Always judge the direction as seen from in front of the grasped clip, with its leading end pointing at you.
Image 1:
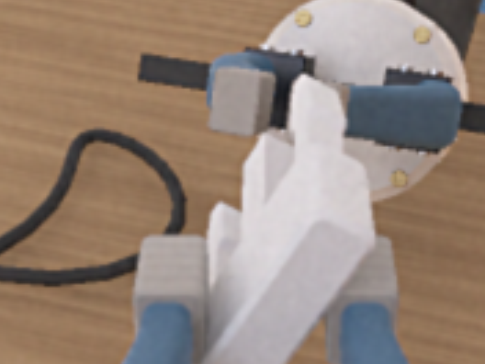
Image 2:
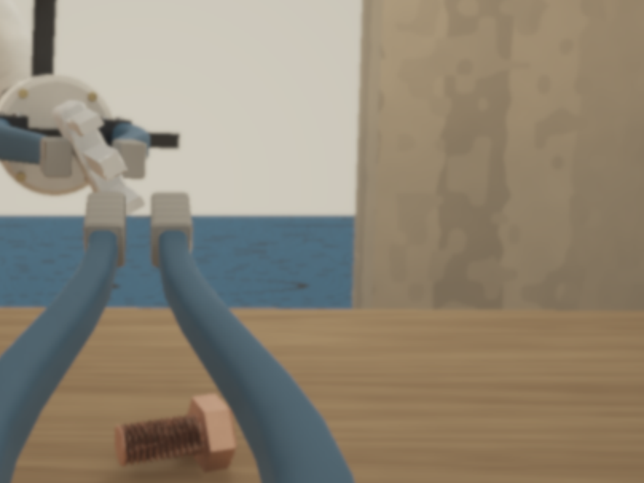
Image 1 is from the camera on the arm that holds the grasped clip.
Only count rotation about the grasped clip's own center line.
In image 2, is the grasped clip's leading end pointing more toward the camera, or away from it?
Toward
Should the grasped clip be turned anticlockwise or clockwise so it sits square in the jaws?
Clockwise
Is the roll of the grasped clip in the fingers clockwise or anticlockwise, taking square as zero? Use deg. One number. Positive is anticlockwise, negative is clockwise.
+30
